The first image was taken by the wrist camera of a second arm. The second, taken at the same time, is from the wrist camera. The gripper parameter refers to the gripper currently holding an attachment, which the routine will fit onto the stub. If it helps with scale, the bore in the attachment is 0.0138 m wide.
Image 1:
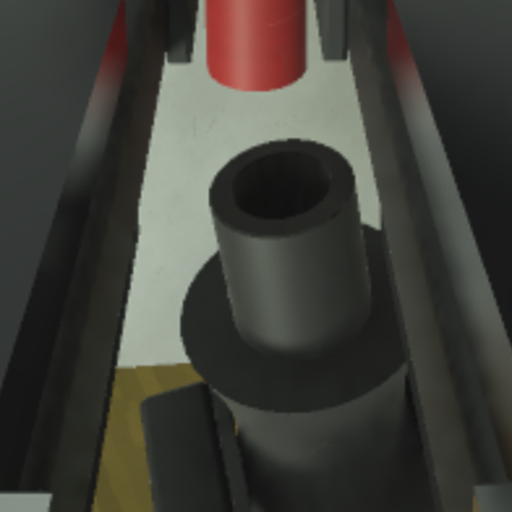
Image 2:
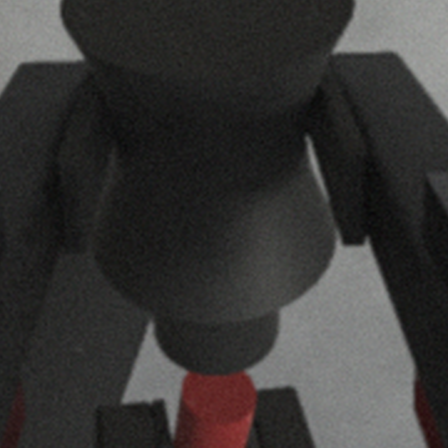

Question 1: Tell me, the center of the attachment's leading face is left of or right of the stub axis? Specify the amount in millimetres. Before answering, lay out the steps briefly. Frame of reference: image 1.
Leading end at (280, 183), stub at (257, 64)
Gap along the axis ≈ 18.0 mm
Pushed straight on, it lands at (280, 66)
Its miss has a component of 23.7 px right
Scale that way ≈ 7.74 px/mm
Offset = 23.7 / 7.74 = 3.1 mm
Final answer: right, 3.1 mm

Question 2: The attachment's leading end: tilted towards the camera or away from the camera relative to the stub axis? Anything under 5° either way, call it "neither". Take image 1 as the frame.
neither

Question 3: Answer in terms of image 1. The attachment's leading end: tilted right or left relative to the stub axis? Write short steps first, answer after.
Leading end at (280, 183)
50 mm back along its center line: (327, 444)
If it were straight, that would be at (281, 456)
The difference has a component of 46.6 px right
At about 6.49 px/mm, that's 46.6 / 6.49 = 7.2 mm
Its rear end leans asin(7.2 / 50) = 8° that way, so its leading end points left
Final answer: left

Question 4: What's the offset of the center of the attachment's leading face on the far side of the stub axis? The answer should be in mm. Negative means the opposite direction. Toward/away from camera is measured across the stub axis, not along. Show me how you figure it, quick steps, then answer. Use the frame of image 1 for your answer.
Image 1: leading end at (280, 183), stub at (257, 64)
Image 2: leading end at (216, 324), stub at (219, 390)
Let g be the gap along the axis, d the offset away from image 1's camera, and s the offset to the right in image 1
s ≈ 3.1 mm
In image 1 it looks 15.9 mm out along the axis: 0.86 g - 0.5 d + 0.01 s = 15.9
In image 2 it looks 9.6 mm out along the axis: 0.61 g + 0.73 d - 0.32 s = 9.6
Solving: g = 18.1 mm, d = -0.6 mm
Final answer: -0.6

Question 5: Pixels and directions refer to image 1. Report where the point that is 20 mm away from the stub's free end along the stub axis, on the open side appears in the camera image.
(258, 193)

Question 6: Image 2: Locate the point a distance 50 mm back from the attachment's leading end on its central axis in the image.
(208, 58)

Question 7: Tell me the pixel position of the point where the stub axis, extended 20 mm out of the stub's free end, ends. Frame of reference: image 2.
(235, 311)

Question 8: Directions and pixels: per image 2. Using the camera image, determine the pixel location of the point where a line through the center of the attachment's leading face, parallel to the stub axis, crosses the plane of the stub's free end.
(202, 395)
